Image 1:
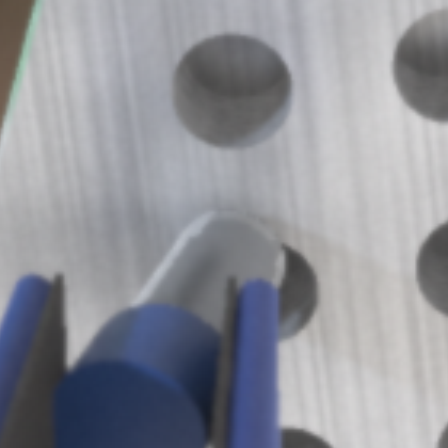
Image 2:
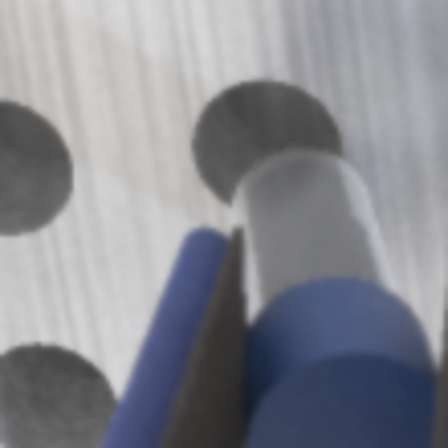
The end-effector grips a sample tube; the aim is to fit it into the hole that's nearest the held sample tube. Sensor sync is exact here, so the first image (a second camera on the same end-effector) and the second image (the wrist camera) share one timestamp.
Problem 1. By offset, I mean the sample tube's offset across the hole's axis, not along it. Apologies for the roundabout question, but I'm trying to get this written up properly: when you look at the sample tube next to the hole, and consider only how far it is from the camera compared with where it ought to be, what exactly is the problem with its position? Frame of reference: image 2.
It's too far from the camera

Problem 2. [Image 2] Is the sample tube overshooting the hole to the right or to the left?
right

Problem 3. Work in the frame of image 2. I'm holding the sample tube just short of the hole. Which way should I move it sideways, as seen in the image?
Left.

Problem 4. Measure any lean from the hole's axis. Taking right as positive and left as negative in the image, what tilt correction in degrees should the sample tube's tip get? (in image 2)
10°
